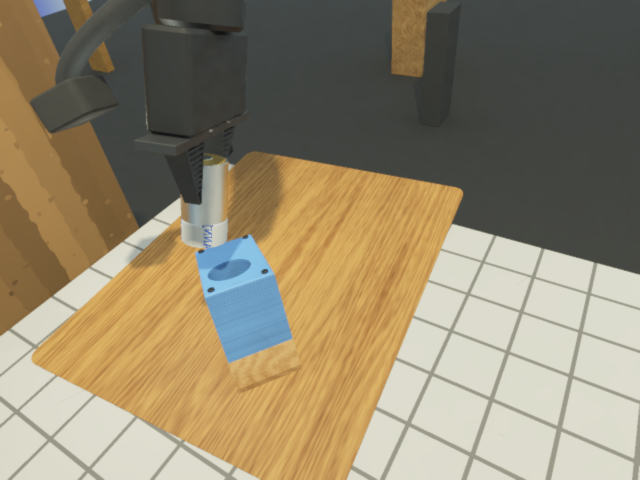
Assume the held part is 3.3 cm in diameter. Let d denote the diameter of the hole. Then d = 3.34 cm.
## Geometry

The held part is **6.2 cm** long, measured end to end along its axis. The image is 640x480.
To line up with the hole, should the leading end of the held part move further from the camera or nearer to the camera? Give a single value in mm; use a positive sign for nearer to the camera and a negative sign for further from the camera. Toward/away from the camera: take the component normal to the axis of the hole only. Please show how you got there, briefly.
Tip at (204, 238), hole at (229, 269)
Gap along the axis ≈ 25.7 mm
Pushed straight in, it lands at (214, 268)
Its miss has a component of 5.4 px further from the camera
Scale that way ≈ 0.52 px/mm
Offset = 5.4 / 0.52 = 10.4 mm
Answer: +10.4
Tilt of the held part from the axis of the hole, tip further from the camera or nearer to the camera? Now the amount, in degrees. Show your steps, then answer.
If it were straight, the held part would be seen about 71° from end-on
It's seen about 65° from end-on
Its tail end leans 71 - 65 = 6° nearer to the camera, so its tip points further from the camera
Answer: Further, 6°
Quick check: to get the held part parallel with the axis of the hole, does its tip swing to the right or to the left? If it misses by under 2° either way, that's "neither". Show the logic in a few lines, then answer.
Tip at (204, 238)
50 mm back along its center line: (204, 174)
If it were straight, that would be at (182, 174)
The difference has a component of 20.5 px to the right
At about 1.46 px/mm, that's 20.5 / 1.46 = 14.0 mm
Its tail end leans asin(14.0 / 50) = 16° that way, so its tip points to the left
Answer: Right
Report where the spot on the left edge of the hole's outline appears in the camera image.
(207, 276)
